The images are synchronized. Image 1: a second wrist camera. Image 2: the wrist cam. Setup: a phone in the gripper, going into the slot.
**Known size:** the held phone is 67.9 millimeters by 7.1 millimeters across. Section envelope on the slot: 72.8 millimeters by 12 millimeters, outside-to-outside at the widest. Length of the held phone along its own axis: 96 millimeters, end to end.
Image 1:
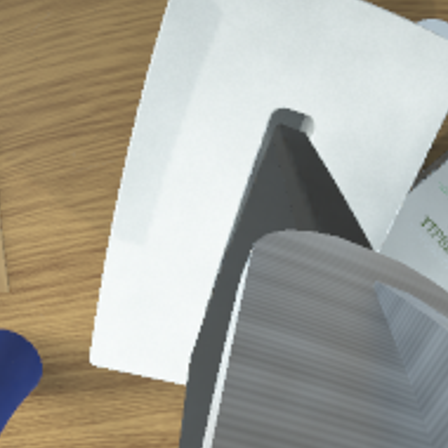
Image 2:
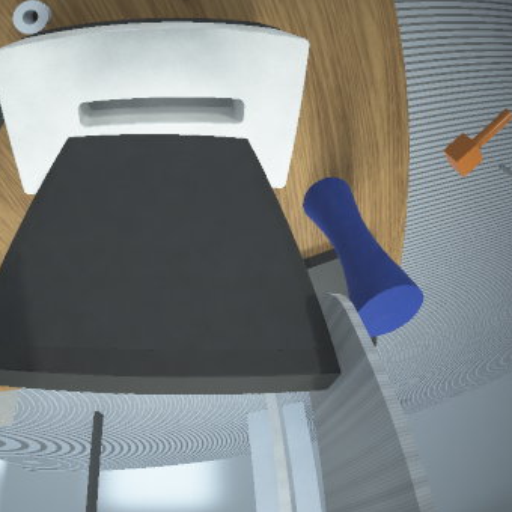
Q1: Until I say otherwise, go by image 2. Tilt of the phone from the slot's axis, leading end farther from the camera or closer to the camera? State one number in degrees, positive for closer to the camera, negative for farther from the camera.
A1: 0

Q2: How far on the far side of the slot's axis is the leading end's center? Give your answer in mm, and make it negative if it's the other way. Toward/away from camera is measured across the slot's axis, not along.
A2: 4.3

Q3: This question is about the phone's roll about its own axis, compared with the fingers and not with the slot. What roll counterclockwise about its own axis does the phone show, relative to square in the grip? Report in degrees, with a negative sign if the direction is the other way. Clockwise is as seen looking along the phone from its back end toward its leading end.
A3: 0
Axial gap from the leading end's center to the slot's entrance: 27.2 mm
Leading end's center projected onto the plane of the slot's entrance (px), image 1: [241, 218]
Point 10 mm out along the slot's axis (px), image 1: [255, 240]
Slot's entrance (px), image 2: [161, 110]
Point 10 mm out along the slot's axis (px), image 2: [161, 117]
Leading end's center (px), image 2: [157, 142]
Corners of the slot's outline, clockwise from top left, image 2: [76, 103], [245, 99], [243, 124], [80, 127]

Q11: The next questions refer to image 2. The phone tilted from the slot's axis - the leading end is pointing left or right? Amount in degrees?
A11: 1° right

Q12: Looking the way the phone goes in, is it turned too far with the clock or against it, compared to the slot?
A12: With it

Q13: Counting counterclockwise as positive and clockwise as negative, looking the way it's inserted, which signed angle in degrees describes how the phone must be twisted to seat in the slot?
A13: 2°
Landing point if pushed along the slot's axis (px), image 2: [157, 119]
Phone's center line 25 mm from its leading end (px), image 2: [156, 173]
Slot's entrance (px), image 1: [254, 227]
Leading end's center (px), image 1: [241, 256]
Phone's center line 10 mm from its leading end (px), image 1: [241, 273]
